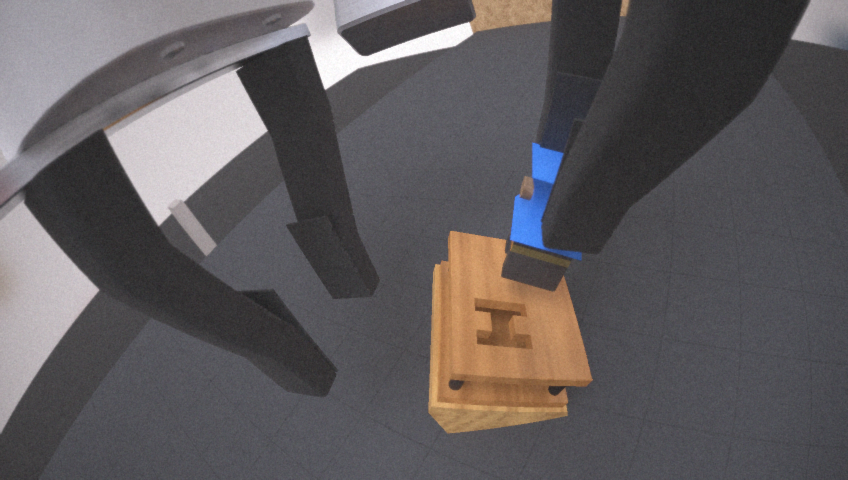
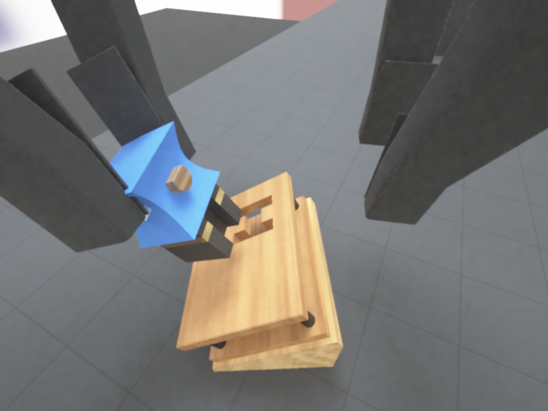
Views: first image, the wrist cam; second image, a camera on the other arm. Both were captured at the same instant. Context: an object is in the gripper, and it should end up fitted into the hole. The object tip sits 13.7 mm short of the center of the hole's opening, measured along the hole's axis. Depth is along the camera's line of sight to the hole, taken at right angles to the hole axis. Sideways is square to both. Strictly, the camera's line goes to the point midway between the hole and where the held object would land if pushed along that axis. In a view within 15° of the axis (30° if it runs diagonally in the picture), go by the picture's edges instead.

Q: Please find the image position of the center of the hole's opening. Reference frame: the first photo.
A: (502, 323)
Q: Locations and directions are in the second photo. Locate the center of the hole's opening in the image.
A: (252, 219)
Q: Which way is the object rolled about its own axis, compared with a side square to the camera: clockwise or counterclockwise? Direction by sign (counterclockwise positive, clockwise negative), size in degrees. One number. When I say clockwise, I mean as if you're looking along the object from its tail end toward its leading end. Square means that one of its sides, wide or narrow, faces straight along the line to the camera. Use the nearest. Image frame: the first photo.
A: +13.1
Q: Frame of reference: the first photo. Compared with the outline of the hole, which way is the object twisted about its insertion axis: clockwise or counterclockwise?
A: It's twisted clockwise.
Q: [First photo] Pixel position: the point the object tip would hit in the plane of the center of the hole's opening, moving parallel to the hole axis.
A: (516, 291)
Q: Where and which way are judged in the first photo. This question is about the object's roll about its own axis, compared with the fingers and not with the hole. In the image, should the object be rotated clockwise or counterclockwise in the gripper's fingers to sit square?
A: counterclockwise
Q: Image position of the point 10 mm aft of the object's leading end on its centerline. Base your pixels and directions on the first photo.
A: (537, 246)
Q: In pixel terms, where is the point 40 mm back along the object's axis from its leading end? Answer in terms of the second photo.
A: (129, 166)
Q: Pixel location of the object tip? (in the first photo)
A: (528, 267)
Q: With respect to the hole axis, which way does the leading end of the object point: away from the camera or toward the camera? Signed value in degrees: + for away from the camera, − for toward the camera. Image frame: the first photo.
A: -0.9
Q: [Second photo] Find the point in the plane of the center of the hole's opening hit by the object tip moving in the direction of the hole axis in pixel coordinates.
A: (237, 254)
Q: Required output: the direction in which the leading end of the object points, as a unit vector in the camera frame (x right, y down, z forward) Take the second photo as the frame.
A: [0.47, 0.58, 0.66]
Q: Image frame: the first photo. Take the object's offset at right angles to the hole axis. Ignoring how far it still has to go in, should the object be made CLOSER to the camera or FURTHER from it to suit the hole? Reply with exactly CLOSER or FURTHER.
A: CLOSER
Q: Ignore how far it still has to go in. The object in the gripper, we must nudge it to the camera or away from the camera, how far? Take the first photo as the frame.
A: To the camera, 18 mm.
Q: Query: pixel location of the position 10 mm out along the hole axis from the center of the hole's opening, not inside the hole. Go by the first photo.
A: (512, 305)
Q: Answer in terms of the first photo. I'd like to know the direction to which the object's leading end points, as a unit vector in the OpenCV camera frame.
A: [-0.14, 0.77, 0.63]
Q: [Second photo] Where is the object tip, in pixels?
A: (216, 237)
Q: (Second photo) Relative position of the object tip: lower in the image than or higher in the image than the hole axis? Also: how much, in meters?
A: Lower, 0.016 m
